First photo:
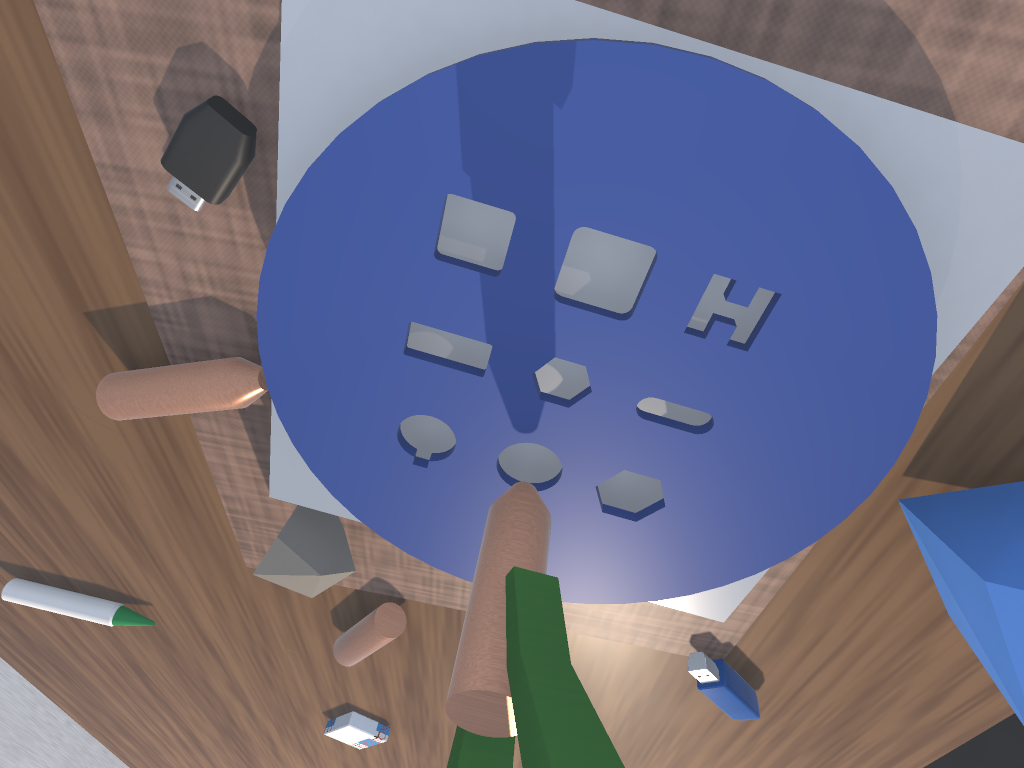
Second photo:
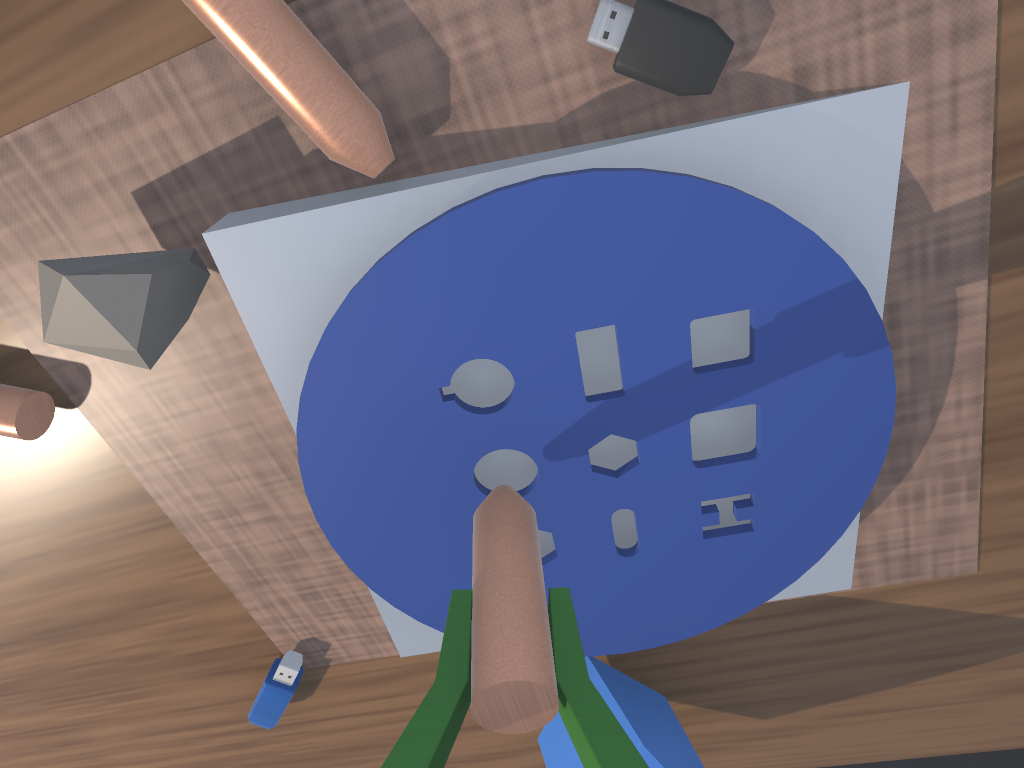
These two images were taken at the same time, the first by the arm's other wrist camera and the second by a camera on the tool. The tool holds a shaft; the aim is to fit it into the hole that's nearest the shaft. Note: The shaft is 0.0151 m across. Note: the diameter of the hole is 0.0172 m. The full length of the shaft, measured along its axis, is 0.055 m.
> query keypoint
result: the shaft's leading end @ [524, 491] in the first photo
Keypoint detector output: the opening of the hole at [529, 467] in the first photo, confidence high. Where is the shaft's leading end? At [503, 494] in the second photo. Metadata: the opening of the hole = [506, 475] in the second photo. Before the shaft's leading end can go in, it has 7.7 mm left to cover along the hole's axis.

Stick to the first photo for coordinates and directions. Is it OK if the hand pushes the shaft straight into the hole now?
Yes. It's lined up and straight, so slide it straight in.

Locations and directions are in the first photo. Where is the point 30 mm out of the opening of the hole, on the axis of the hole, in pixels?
[514, 562]

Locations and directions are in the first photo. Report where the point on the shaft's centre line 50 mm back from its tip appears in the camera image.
[492, 685]

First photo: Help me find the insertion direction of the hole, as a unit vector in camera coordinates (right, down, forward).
[0.13, -0.57, 0.81]

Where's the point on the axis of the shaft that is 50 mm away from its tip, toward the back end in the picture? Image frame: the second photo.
[513, 680]

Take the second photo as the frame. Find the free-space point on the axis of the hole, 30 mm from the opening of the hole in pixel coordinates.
[508, 563]

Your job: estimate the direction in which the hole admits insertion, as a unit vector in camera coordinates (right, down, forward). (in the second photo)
[-0.02, -0.50, 0.87]

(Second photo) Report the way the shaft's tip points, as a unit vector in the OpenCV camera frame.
[-0.05, -0.49, 0.87]

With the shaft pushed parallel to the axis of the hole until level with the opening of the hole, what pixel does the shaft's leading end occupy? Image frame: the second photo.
[503, 475]

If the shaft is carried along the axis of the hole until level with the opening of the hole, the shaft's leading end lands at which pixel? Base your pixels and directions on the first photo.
[527, 469]

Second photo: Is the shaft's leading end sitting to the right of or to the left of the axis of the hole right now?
Left

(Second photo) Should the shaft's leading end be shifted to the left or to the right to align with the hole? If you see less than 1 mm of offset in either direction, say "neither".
neither
